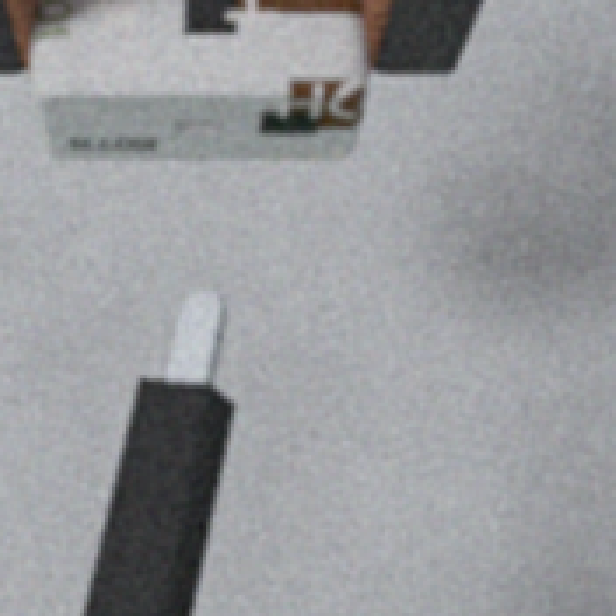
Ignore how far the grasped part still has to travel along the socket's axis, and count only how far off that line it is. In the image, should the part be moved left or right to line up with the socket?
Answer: Left

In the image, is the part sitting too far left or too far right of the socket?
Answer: Right

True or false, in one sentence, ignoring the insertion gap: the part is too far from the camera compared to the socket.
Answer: True, it is too far from the camera.

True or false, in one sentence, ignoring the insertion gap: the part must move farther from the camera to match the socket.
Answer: False, it must not move farther from the camera.

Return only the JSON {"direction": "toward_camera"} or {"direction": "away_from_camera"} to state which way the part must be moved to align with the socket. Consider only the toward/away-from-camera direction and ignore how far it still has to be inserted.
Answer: {"direction": "toward_camera"}

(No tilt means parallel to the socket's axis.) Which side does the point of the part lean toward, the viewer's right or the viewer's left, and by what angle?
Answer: The viewer's right, 12°
